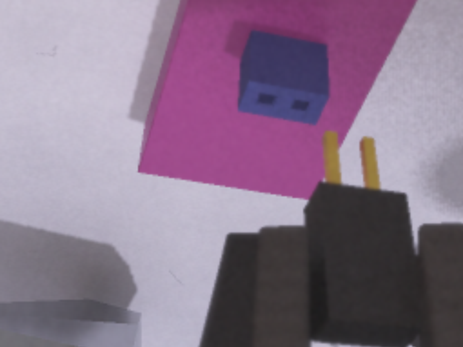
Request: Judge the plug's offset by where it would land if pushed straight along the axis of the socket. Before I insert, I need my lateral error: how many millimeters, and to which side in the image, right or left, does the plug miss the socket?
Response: 8.7 mm, right
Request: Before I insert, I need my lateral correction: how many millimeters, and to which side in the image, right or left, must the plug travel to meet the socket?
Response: 8.7 mm, left
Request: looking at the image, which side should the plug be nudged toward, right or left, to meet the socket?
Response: left
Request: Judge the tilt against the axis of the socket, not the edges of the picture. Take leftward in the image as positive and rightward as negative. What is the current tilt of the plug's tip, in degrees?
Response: 2°
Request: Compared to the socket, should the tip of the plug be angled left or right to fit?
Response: Right.
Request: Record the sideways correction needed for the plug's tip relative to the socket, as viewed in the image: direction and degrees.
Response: Right, 2°
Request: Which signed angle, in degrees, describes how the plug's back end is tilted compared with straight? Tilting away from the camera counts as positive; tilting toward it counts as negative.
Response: +2°
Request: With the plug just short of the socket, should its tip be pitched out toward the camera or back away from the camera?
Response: Back away from the camera
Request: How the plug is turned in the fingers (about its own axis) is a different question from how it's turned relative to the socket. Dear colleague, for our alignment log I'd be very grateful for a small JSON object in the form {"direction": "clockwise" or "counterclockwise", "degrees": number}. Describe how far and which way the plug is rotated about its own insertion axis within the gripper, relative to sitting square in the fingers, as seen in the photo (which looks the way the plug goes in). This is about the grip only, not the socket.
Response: {"direction": "clockwise", "degrees": 19}
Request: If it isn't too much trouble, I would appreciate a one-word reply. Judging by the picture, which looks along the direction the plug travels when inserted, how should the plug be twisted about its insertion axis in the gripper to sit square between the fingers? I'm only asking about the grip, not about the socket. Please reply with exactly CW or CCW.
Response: CCW
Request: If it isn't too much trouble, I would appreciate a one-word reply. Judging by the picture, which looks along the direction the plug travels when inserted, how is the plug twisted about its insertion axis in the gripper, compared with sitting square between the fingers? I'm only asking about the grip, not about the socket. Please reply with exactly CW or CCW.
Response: CW
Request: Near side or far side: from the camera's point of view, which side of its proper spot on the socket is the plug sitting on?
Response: Near side
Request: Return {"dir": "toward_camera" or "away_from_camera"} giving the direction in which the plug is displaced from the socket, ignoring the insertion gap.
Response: {"dir": "toward_camera"}
